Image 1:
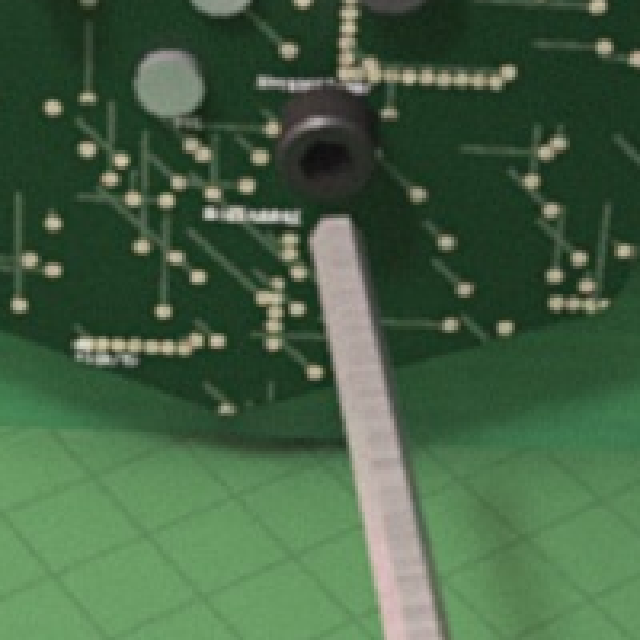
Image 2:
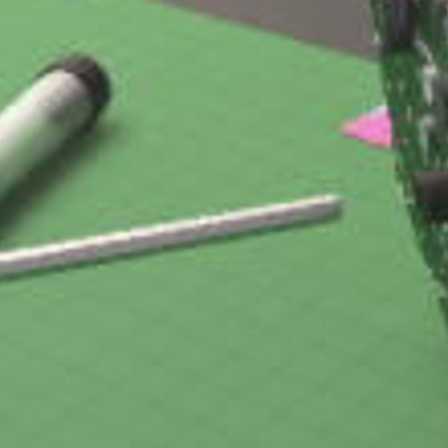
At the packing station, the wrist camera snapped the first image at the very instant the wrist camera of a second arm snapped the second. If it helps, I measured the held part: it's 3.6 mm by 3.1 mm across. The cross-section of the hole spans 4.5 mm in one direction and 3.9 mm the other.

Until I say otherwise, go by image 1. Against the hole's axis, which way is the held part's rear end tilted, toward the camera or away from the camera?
toward

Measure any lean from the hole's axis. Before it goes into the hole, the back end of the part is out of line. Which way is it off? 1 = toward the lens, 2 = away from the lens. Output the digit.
1

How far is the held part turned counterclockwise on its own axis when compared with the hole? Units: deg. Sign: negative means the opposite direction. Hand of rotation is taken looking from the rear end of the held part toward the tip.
+4.7

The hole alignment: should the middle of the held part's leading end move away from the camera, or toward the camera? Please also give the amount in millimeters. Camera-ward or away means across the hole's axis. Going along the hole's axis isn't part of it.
1.3 mm away

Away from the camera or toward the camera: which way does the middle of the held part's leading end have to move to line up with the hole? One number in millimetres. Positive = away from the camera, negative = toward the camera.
+1.3

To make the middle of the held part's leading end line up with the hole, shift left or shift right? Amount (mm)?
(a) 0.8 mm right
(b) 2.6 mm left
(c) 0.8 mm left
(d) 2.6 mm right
c

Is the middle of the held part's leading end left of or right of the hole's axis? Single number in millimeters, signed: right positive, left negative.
+0.8

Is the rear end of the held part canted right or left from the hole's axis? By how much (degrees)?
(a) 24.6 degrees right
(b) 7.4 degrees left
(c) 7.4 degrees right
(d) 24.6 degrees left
c

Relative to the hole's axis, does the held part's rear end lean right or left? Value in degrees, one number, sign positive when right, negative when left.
+7.4
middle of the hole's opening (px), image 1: [327, 163]
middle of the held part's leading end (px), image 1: [335, 235]
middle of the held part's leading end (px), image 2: [338, 207]
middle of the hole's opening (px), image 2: [419, 200]
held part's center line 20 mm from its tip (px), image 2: [194, 234]
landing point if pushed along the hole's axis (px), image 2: [420, 193]
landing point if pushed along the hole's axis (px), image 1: [338, 148]

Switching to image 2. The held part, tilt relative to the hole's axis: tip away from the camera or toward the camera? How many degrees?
7.9 degrees away
